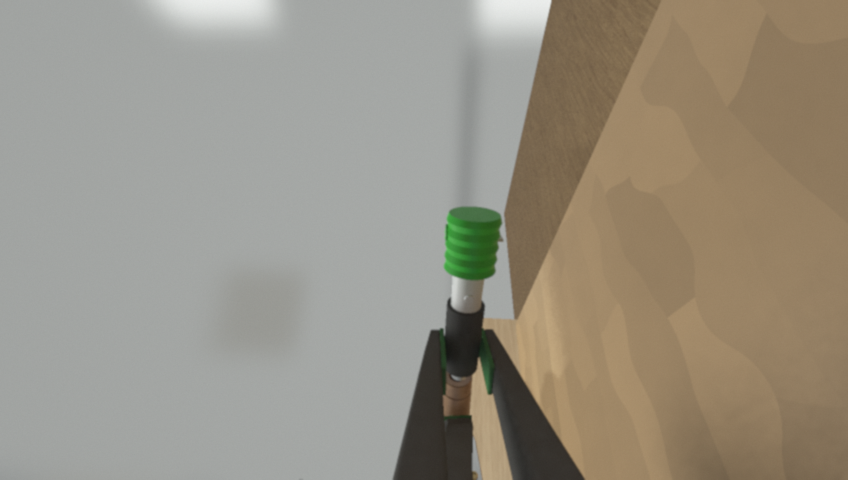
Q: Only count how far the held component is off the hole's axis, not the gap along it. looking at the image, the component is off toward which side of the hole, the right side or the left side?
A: the right side
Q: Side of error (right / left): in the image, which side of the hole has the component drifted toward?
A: Right
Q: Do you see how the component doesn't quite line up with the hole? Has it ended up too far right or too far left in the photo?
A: It's ended up too far right.
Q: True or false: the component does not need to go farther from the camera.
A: False
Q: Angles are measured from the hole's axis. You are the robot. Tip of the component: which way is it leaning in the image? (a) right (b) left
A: b
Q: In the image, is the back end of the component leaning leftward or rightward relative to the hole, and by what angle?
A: Rightward, 2°
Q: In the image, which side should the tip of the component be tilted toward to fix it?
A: Right
